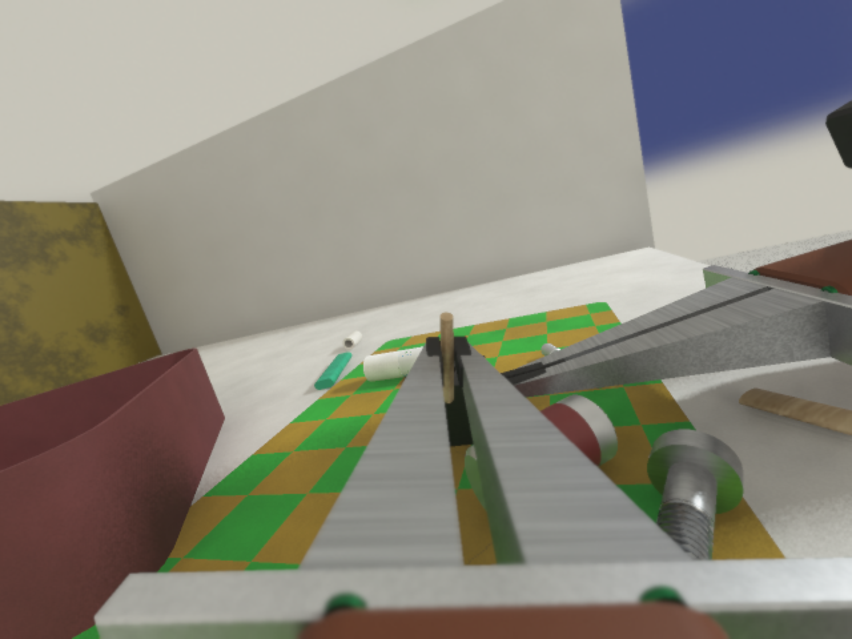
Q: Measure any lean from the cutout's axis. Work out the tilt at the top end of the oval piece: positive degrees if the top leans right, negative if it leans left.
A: +13.3°
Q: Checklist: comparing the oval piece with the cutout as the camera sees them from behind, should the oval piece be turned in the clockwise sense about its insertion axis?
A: Yes
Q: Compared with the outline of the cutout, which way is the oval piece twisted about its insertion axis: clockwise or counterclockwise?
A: It's twisted counterclockwise.
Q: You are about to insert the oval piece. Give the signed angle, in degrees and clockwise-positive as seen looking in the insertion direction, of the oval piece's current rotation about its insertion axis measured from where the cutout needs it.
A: -13.3°
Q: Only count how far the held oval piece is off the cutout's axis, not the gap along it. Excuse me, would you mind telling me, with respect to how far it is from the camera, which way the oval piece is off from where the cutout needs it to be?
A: Too near the camera
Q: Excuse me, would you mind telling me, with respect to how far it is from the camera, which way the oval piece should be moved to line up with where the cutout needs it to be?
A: Farther from the camera
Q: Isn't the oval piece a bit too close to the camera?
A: Yes
